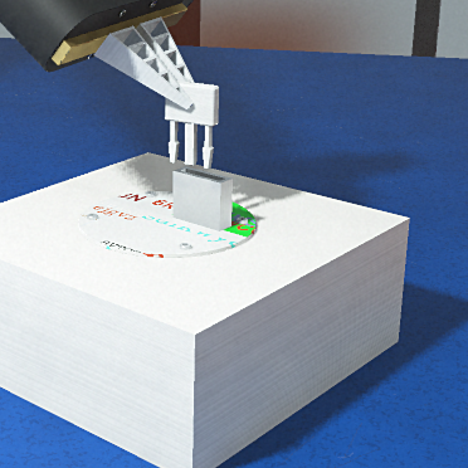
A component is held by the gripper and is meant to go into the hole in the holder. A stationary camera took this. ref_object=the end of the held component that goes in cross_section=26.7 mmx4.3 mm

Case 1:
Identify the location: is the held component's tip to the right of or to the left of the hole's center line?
Left

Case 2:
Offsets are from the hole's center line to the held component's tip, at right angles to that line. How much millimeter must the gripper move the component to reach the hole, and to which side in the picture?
6.8 mm to the right

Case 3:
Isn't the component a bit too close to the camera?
No

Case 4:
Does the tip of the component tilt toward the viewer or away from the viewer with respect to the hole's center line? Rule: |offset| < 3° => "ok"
ok

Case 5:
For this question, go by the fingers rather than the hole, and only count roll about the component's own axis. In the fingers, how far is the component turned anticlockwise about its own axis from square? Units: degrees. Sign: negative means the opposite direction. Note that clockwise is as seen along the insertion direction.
0

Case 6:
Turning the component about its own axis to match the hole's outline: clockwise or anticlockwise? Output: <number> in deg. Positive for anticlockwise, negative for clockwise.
-11

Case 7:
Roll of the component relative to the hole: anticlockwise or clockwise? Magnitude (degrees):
11° anticlockwise

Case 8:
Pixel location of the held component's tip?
[190, 164]

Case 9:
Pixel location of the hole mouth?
[202, 174]

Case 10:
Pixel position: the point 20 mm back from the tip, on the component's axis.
[191, 130]

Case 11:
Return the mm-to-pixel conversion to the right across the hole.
1.8

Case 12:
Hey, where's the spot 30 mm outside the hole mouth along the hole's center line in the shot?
[203, 122]

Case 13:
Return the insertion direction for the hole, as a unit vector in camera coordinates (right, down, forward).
[0.02, 0.94, 0.34]

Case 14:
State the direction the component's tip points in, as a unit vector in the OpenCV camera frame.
[0.02, 0.94, 0.35]

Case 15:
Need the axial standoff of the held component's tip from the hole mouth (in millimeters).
2.5

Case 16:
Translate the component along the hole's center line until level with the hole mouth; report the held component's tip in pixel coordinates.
[190, 168]
